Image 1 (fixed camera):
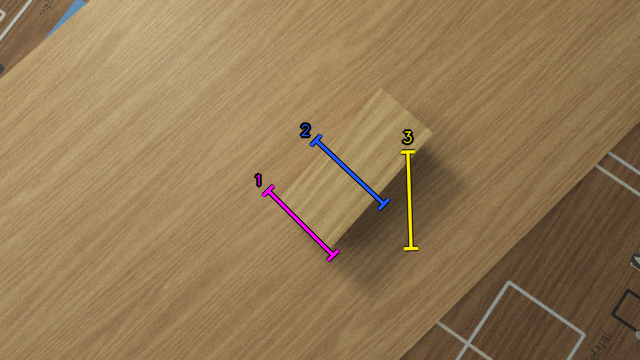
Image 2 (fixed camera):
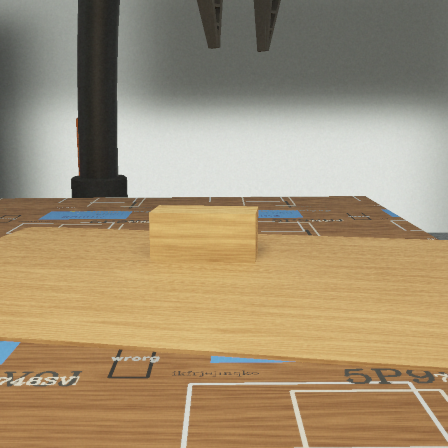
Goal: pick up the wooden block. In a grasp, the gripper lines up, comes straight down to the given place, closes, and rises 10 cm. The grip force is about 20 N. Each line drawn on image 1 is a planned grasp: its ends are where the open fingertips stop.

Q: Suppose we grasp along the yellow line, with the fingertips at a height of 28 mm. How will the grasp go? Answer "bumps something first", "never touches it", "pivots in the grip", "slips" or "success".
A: bumps something first

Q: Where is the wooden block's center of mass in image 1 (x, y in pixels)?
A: (353, 171)
